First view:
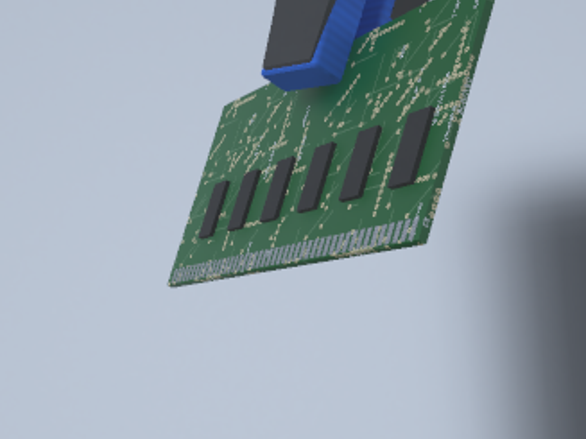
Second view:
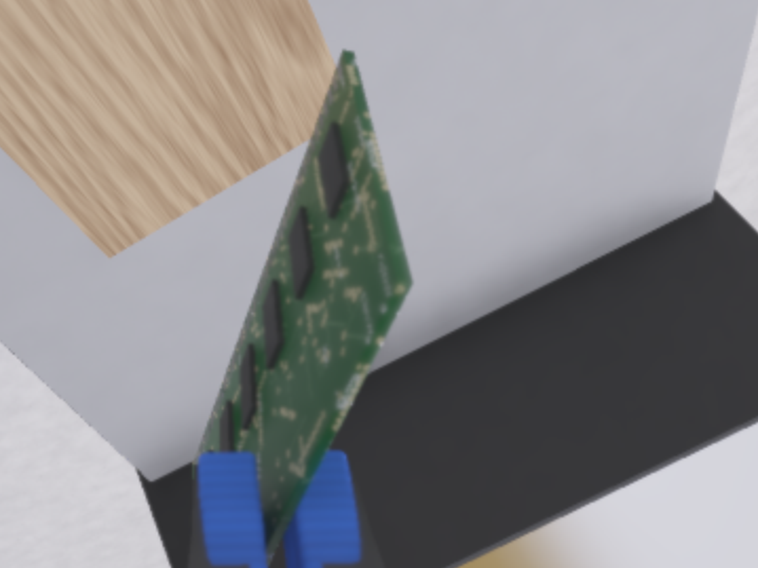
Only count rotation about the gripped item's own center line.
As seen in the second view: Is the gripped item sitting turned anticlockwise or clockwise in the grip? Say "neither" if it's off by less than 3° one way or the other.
clockwise

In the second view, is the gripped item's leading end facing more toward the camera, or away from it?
away

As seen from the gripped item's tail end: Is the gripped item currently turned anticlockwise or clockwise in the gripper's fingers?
clockwise
